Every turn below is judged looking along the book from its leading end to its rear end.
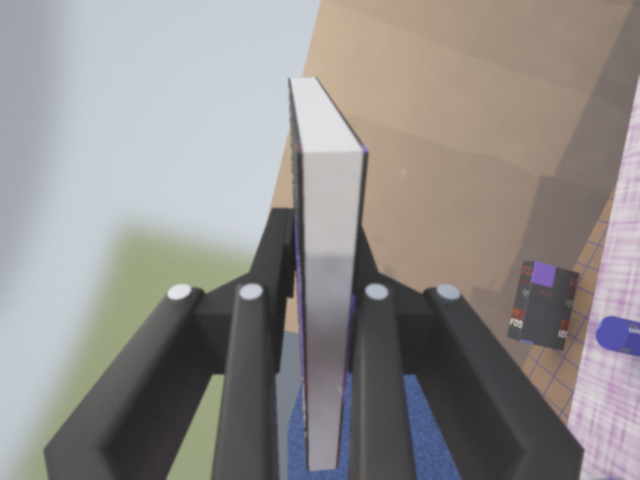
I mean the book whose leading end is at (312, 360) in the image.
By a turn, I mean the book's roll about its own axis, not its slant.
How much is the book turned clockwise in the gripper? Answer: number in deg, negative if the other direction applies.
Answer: 5

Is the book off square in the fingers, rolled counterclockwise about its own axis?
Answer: no
